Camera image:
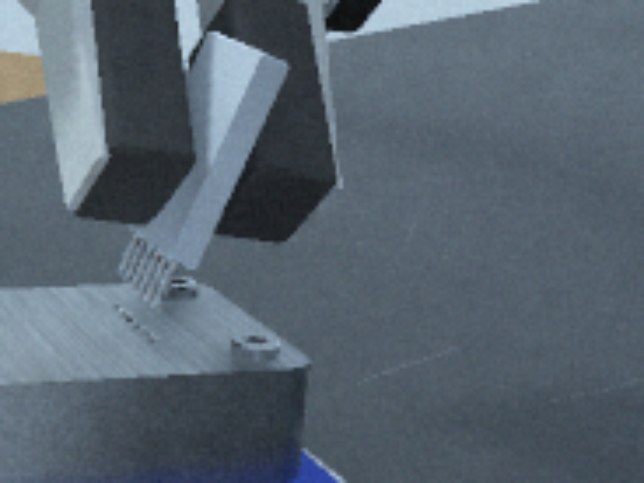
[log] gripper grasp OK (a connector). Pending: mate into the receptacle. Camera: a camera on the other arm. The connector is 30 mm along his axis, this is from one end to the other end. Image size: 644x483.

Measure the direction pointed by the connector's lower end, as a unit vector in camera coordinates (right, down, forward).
[-0.39, 0.89, 0.24]
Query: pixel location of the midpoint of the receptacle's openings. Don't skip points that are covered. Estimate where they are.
(135, 323)
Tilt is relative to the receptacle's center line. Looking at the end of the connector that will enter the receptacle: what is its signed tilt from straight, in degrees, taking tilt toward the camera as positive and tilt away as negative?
6°
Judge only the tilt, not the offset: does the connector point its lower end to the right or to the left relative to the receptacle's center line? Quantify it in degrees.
21 deg left
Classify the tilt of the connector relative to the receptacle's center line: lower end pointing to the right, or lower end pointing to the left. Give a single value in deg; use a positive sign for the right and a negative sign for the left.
-21
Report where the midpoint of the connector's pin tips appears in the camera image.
(137, 290)
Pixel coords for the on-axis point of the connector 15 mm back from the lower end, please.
(191, 170)
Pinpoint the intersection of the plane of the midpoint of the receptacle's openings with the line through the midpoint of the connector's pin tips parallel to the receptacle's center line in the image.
(135, 323)
